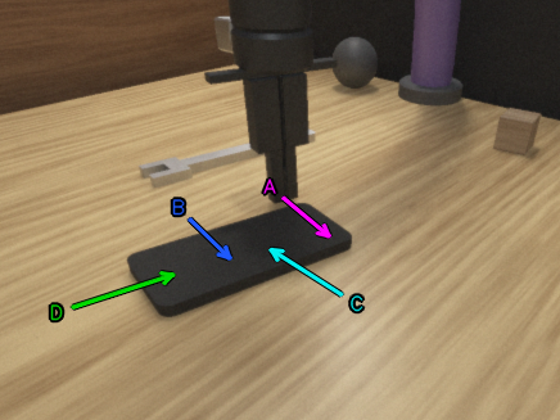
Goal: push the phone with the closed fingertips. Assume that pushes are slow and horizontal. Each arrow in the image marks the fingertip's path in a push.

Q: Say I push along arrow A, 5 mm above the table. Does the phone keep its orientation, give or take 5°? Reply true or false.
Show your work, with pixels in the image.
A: The push goes from (283, 198) to (328, 235).
In the image, it goes mostly right.
The center of mass is at (245, 251).
The push's line passes above the center of mass.
Pushing right, above the center of mass, turns it clockwise.
Answer: false
